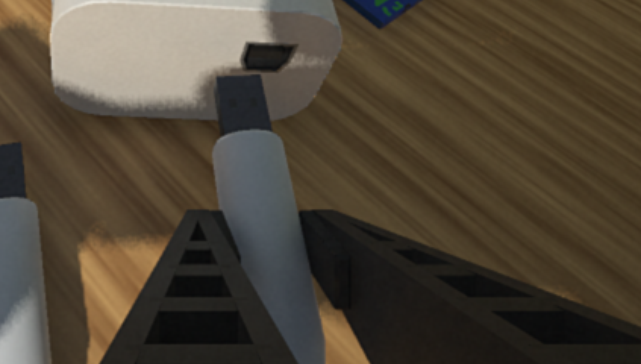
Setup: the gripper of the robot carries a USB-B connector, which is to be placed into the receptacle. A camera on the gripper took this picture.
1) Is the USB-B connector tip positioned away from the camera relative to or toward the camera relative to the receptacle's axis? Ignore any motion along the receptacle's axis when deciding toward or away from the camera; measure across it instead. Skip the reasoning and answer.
Toward
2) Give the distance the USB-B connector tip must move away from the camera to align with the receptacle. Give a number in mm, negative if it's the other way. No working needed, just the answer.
2.5
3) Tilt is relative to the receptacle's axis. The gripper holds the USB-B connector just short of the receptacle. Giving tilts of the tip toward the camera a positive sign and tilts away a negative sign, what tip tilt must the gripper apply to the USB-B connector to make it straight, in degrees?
-3.8°
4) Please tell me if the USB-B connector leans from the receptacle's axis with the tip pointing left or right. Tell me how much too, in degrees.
Left, 1.9°
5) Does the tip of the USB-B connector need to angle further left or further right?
Further right
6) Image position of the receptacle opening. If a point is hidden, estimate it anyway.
(266, 57)
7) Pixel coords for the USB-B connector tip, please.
(235, 85)
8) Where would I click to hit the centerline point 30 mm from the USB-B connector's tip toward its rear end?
(265, 257)
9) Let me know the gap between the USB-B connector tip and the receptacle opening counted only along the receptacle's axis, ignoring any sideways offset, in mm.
7.0 mm
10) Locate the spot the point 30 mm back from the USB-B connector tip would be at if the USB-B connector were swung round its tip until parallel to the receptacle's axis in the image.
(257, 253)
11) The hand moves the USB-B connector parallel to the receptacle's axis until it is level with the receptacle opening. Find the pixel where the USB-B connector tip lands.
(231, 54)
